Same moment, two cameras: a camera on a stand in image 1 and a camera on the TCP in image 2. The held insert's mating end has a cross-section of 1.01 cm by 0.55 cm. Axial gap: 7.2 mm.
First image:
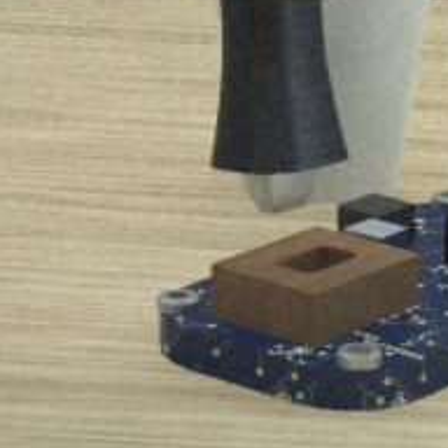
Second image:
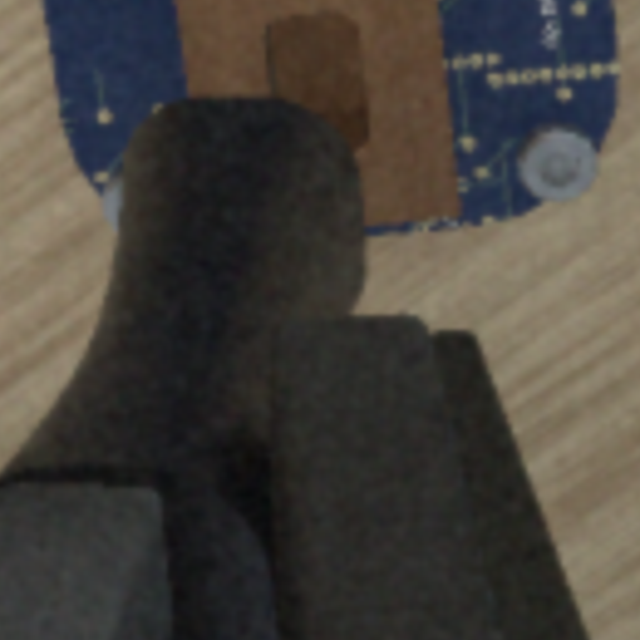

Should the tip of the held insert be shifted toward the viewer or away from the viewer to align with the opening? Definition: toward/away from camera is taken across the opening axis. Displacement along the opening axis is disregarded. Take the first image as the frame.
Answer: toward

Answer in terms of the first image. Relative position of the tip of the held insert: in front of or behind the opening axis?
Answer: behind

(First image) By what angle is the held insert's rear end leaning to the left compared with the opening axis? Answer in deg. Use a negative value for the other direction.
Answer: 4

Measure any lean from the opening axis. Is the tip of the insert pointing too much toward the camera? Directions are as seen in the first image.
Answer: Yes
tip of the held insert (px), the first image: (282, 208)
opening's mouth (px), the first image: (316, 258)
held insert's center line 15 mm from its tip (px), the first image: (276, 104)
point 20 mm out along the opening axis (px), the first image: (319, 124)
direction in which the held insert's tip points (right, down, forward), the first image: [0.02, 0.97, 0.25]
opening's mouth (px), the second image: (316, 87)
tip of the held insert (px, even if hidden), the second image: (259, 172)
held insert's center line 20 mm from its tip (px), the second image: (210, 327)
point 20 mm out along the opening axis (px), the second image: (314, 233)
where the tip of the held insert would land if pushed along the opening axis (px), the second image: (262, 122)
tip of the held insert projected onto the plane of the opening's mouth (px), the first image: (282, 256)

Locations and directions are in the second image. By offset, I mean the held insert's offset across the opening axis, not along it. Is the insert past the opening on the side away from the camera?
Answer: Yes

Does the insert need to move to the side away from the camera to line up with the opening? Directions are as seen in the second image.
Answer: No
